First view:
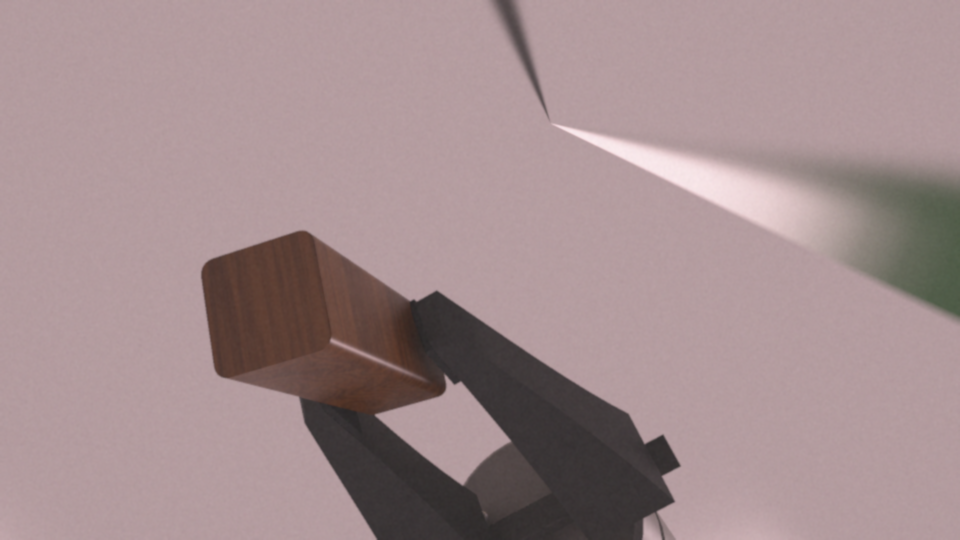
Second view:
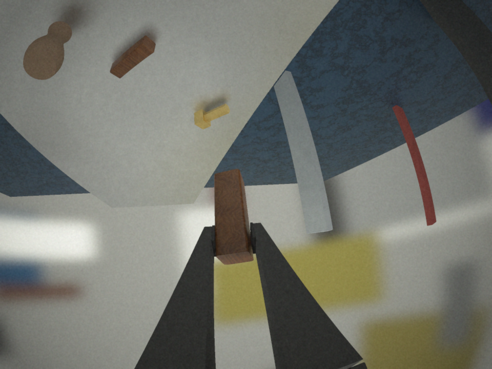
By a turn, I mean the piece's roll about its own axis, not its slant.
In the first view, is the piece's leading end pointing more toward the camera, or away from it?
Toward
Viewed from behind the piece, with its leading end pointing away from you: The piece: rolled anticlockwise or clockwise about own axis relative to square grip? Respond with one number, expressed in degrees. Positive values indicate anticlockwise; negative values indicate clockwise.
13
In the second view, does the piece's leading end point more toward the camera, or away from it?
Away
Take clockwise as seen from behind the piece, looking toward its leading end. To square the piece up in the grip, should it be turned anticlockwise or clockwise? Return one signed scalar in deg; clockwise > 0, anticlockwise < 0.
13
